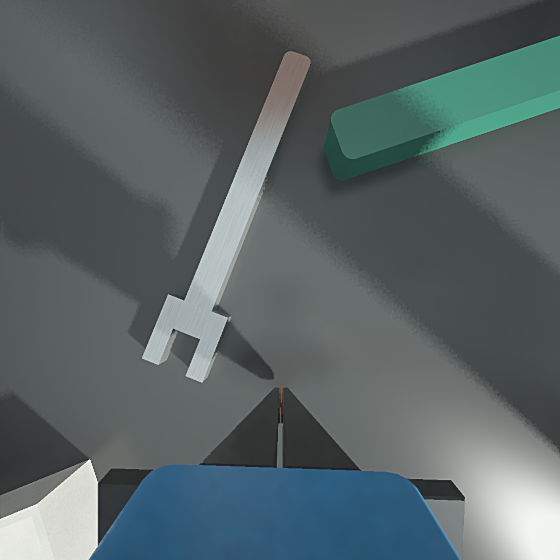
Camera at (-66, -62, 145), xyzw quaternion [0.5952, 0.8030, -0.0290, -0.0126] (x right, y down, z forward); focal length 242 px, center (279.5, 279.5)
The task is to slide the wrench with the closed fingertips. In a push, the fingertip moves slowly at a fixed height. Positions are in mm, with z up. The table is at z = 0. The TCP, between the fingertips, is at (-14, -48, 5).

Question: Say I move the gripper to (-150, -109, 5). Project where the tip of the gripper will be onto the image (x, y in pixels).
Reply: (249, 139)

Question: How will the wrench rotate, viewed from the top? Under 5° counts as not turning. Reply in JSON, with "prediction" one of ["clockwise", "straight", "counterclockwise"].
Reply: {"prediction": "counterclockwise"}
